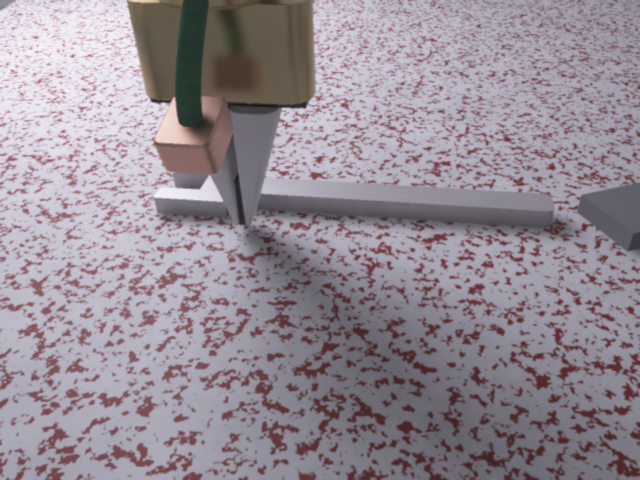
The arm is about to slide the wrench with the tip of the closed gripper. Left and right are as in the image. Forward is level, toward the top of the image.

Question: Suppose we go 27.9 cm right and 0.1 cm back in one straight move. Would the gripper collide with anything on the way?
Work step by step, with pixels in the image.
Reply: Path of the gripper's tip: (245, 219) to (621, 211)
Height above the table: 0.6 cm to 0.6 cm
After 9.9 cm, a finger hits the wrench at (387, 201).
Answer: Yes
